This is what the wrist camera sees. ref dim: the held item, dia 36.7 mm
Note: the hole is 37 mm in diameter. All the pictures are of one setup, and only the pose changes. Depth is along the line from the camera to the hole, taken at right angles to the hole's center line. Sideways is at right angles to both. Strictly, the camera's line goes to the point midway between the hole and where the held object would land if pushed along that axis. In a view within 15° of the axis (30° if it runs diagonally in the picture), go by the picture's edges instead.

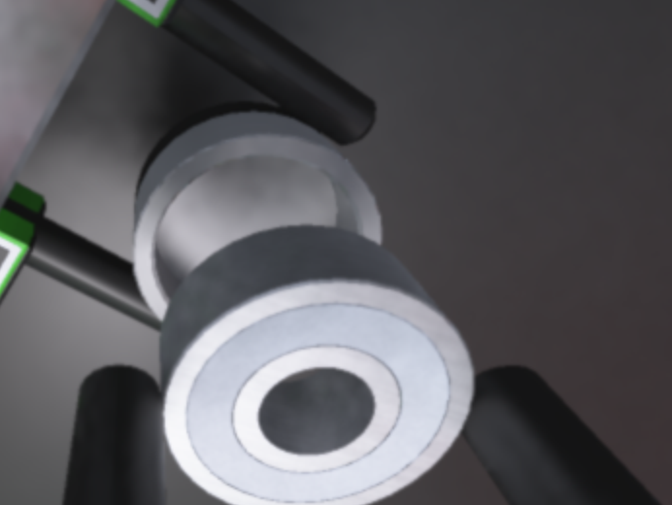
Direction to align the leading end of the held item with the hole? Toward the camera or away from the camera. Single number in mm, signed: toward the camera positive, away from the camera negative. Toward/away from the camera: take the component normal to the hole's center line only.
0.0
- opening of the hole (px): (256, 255)
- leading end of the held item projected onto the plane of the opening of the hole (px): (256, 255)

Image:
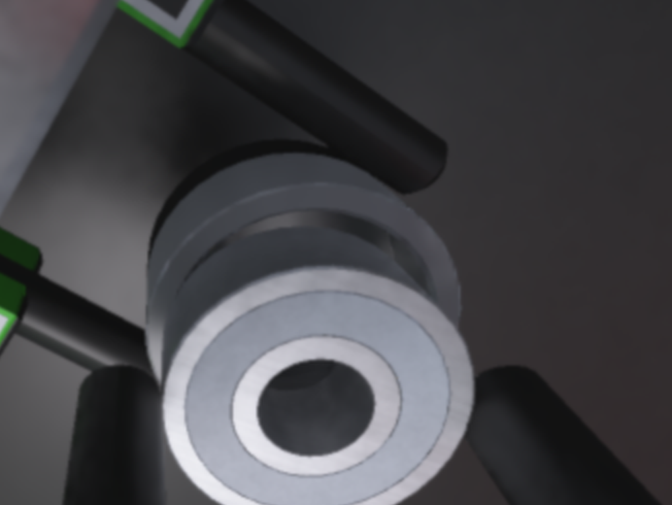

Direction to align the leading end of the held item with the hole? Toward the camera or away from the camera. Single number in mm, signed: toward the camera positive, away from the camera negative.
+0.4
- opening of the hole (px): (301, 332)
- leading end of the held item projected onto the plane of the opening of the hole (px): (288, 339)

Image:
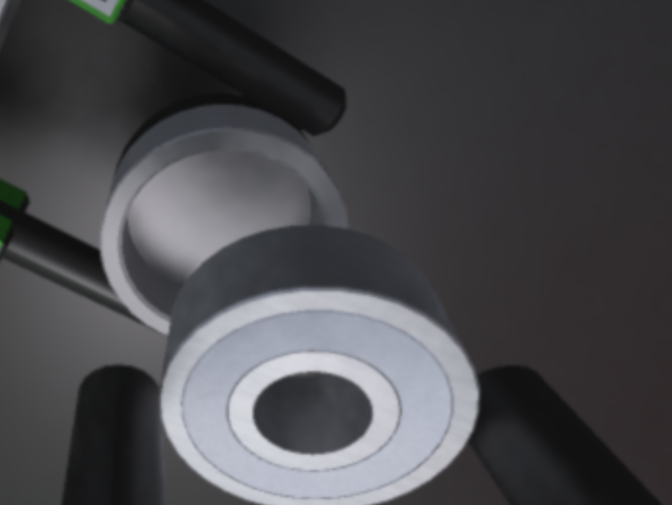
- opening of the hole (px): (222, 248)
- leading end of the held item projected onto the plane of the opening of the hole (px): (272, 248)

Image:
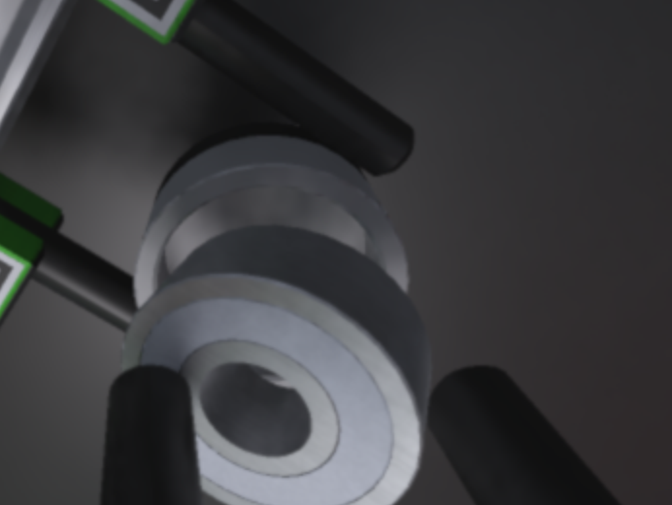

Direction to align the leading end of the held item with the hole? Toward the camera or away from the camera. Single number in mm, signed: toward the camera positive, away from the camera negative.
-1.7
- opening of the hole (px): (266, 291)
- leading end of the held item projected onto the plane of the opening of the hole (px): (275, 282)

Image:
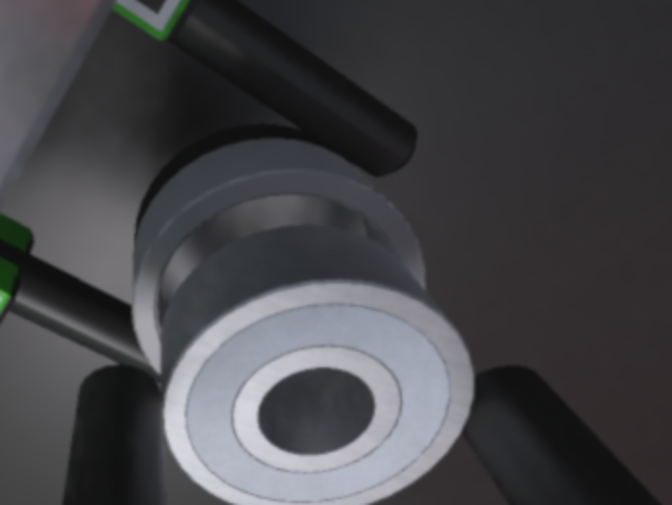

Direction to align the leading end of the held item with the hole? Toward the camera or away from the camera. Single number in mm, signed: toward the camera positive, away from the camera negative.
0.0
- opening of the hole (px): (277, 308)
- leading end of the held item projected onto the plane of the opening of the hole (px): (277, 308)

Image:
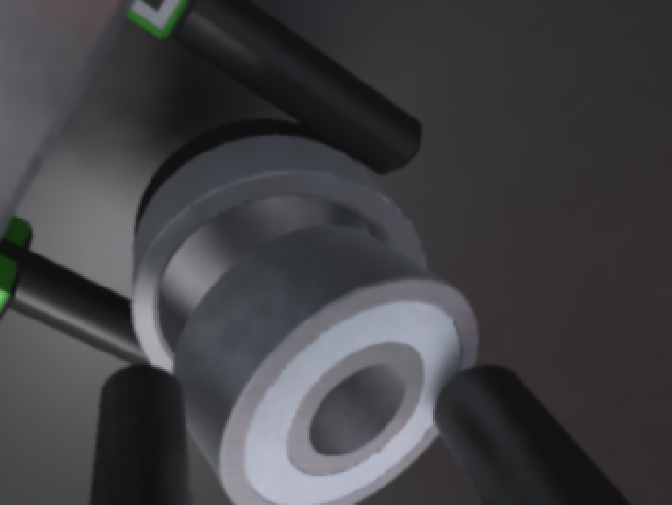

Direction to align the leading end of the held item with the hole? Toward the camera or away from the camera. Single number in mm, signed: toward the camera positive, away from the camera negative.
-0.1
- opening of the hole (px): (278, 308)
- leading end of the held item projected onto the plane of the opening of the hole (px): (278, 307)

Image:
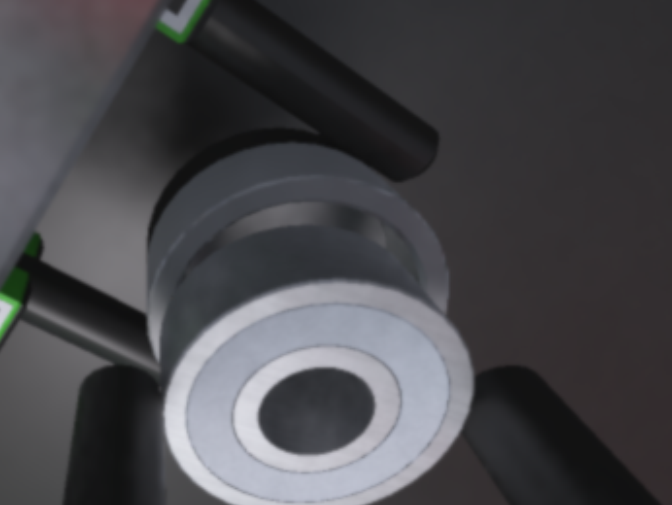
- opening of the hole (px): (296, 317)
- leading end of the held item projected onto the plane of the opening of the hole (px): (280, 317)

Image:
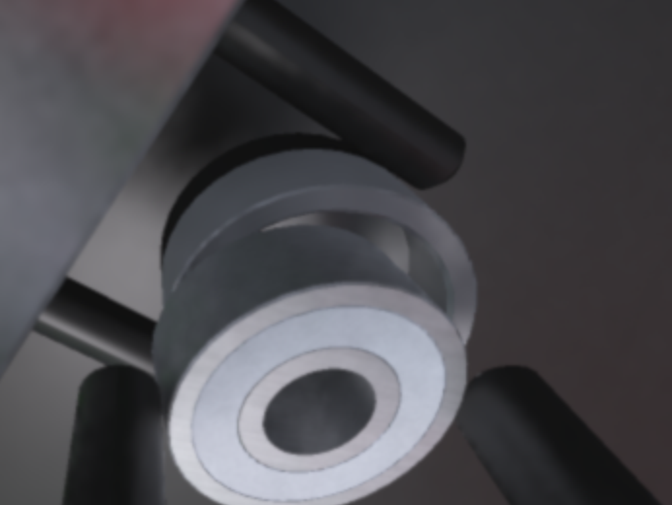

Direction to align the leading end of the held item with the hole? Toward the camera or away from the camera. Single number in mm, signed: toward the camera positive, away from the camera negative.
-2.8
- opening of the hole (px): (318, 330)
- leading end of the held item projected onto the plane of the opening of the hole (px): (277, 328)
